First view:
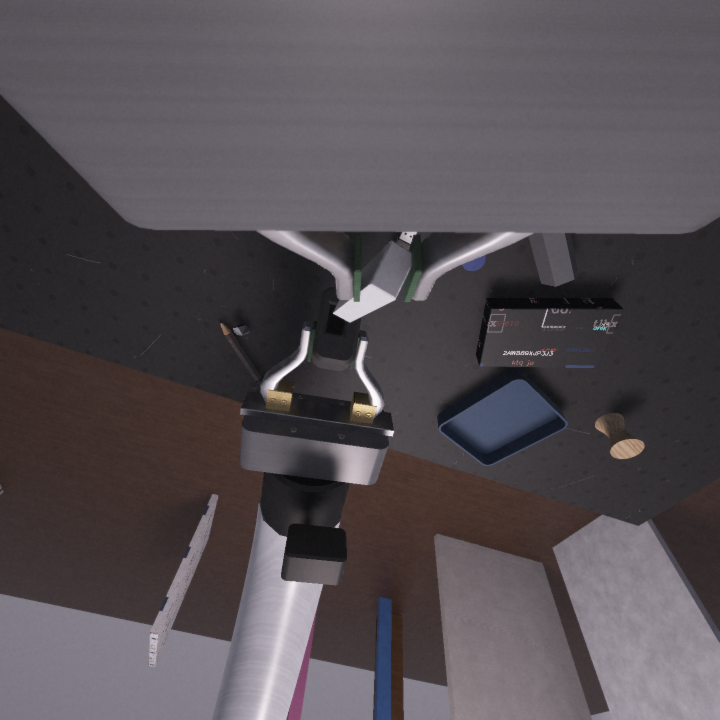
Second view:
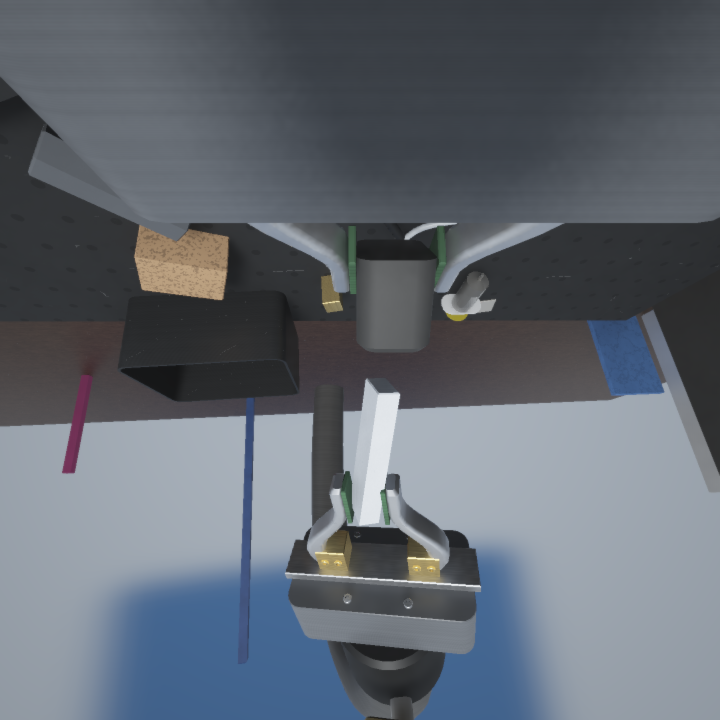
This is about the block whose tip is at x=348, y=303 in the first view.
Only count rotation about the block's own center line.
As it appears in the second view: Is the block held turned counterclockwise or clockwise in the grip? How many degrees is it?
27° counterclockwise
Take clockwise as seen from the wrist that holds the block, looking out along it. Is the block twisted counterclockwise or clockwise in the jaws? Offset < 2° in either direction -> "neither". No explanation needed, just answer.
clockwise
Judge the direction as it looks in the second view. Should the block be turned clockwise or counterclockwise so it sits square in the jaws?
clockwise
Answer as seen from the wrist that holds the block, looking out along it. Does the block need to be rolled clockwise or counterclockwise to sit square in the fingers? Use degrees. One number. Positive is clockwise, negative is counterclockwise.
-27
